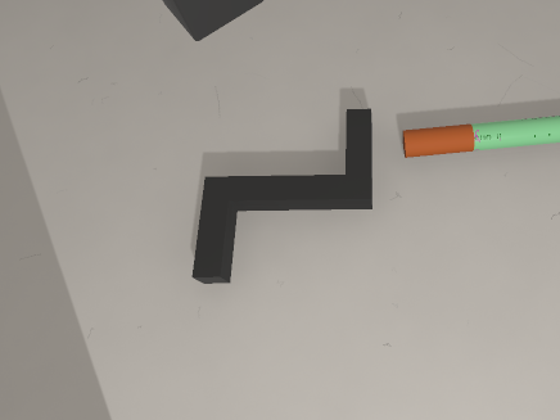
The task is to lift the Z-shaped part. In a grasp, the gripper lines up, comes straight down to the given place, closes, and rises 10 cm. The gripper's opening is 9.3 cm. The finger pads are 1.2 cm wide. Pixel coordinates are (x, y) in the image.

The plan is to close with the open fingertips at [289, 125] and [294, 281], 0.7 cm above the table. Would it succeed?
Yes
